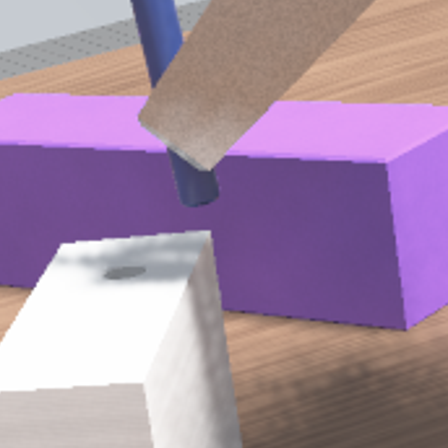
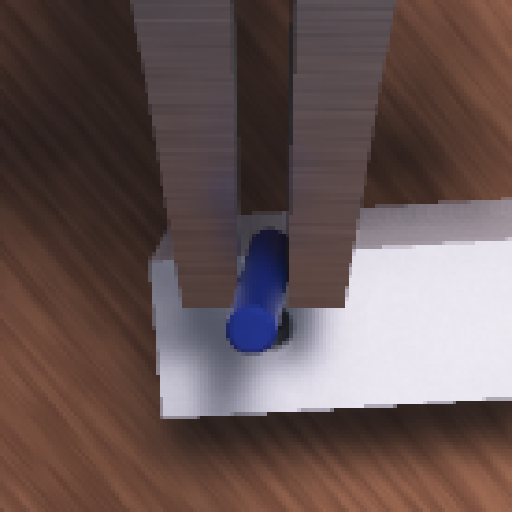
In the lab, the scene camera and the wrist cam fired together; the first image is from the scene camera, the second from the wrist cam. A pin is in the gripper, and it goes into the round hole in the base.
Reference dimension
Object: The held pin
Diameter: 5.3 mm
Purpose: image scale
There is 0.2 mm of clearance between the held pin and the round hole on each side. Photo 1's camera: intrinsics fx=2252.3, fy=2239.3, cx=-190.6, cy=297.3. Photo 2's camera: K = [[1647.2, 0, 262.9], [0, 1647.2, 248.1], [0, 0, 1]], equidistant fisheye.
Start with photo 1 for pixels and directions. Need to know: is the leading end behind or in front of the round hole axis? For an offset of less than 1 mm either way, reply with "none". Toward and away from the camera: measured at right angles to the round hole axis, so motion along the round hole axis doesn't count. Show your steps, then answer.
Photo 1: leading end at (201, 202), round hole at (124, 271)
Photo 2: leading end at (270, 248), round hole at (269, 326)
Let g be the gap along the axis, d the offset away from photo 1's camera, and s the offset to the right in photo 1
s ≈ 11.1 mm
In photo 1 it looks 7.3 mm out along the axis: 0.95 g + 0.3 d - 0.01 s = 7.3
In photo 2 it looks -1.0 mm across the axis (right is positive): -0.93 d - 0.37 s = -1.0
Solving: g = 8.9 mm, d = -3.3 mm
=> In front

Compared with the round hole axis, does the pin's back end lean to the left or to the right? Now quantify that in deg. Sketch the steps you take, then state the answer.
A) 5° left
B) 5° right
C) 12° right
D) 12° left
Leading end at (201, 202)
20 mm back along its center line: (165, 53)
If it were straight, that would be at (178, 52)
The difference has a component of 13.8 px to the left
At about 8.05 px/mm, that's 13.8 / 8.05 = 1.7 mm
Its back end leans asin(1.7 / 20) = 5° that way, so its leading end points to the right
=> A

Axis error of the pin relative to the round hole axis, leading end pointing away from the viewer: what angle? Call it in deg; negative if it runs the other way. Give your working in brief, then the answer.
If it were straight, the pin would be seen about 74° from end-on
It's seen about 77° from end-on
Its back end leans 77 - 74 = 3° away from the viewer, so its leading end points toward the viewer
=> -3
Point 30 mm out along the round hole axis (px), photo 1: (89, 51)
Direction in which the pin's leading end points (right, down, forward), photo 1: [0.27, 0.94, 0.22]
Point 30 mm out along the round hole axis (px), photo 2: (262, 386)
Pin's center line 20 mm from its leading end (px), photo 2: (259, 297)
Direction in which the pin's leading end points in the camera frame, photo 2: [0.07, -0.27, 0.96]
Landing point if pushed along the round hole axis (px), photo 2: (272, 236)
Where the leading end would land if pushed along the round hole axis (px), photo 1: (210, 266)
